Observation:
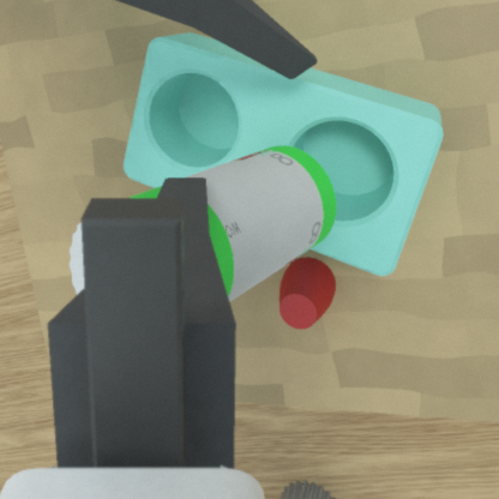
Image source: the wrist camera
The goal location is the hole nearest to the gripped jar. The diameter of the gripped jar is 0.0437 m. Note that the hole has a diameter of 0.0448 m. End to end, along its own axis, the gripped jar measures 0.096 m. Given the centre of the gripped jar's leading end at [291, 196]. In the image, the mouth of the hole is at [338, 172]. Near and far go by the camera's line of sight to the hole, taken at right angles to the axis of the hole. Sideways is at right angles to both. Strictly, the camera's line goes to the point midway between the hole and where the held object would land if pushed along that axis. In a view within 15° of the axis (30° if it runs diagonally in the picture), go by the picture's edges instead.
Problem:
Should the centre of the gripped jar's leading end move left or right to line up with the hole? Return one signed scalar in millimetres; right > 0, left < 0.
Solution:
+12.1

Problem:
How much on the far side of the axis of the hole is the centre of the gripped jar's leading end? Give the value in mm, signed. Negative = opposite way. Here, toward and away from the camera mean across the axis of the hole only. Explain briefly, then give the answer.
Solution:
Leading end at [291, 196], hole at [338, 172]
Gap along the axis ≈ 15.1 mm
Pushed straight in, it lands at [298, 185]
Its miss has a component of 30.9 px to the far side
Scale that way ≈ 2.17 px/mm
Offset = 30.9 / 2.17 = 14.2 mm
=> +14.2
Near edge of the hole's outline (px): [364, 128]
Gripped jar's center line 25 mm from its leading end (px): [256, 213]
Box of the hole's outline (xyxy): [287, 121, 393, 222]
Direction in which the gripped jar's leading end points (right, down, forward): [0.64, -0.14, 0.75]
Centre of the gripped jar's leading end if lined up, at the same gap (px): [333, 183]
